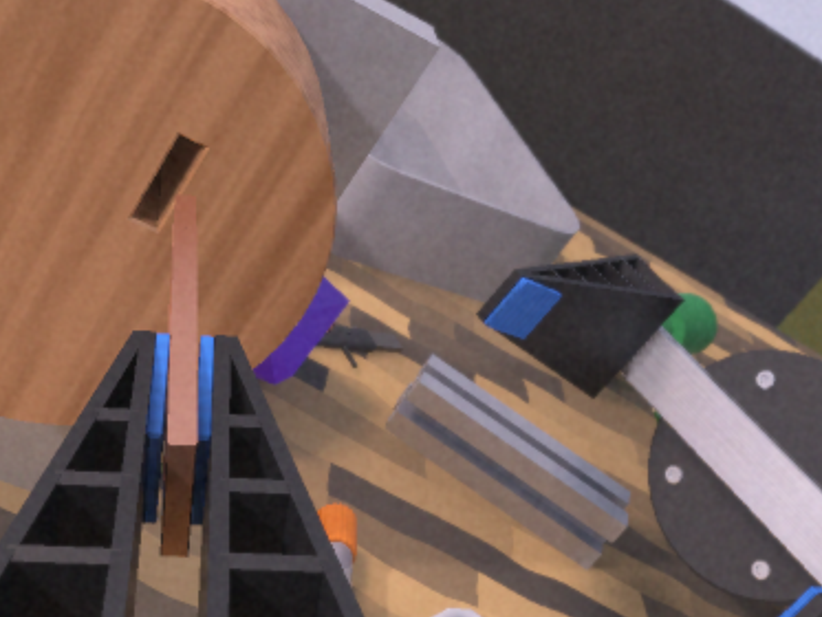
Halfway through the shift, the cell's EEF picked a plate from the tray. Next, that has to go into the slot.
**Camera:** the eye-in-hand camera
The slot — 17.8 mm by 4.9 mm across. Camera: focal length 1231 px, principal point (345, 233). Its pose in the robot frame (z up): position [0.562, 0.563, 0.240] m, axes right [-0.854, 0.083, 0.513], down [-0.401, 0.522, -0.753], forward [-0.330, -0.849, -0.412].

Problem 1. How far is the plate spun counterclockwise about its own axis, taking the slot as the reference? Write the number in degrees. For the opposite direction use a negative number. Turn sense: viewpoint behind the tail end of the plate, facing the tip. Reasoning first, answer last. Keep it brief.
Across its tip, its midline runs from (172, 241) to (193, 242)
Matched to the slot, that would run from (173, 237) to (192, 245)
So it's rolled about 24° counterclockwise
Final answer: +24

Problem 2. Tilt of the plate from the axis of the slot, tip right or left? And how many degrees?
left, 1°

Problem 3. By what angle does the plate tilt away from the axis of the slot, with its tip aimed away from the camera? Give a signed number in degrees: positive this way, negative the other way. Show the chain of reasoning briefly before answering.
Tip at (182, 241)
50 mm back along its center line: (179, 440)
If it were straight, that would be at (170, 461)
The difference has a component of 21.4 px closer to the camera
At about 6.41 px/mm, that's 21.4 / 6.41 = 3.3 mm
Its tail end leans asin(3.3 / 50) = 4° that way, so its tip points farther from the camera
Final answer: +4

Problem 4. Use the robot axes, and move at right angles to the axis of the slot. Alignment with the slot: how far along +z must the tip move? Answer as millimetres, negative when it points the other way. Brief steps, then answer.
Move right ≈ -3.0 mm, along [-0.92, 0.00, 0.40]
Move farther from the camera ≈ 0.6 mm, along [-0.40, 0.00, -0.92]
z: -3.0 × 0.4 + 0.6 × -0.92 = -1.8 mm
Final answer: -1.8

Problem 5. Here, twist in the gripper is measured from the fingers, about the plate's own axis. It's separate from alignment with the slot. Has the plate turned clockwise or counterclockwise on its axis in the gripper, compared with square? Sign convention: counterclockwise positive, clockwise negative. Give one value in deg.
0

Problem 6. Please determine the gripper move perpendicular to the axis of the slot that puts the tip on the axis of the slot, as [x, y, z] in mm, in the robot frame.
[2.5, 0.0, -1.8]

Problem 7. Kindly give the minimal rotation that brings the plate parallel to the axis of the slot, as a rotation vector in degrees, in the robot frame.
[-4, 0, 1]

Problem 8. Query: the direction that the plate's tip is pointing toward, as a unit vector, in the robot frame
[-0.01, -1.00, -0.07]
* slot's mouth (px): (167, 184)
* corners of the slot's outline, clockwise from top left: (179, 136), (205, 148), (157, 230), (131, 218)
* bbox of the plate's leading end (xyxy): [169, 194, 196, 287]
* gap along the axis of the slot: 18.8 mm
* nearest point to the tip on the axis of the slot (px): (163, 243)
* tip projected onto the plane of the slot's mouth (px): (186, 182)
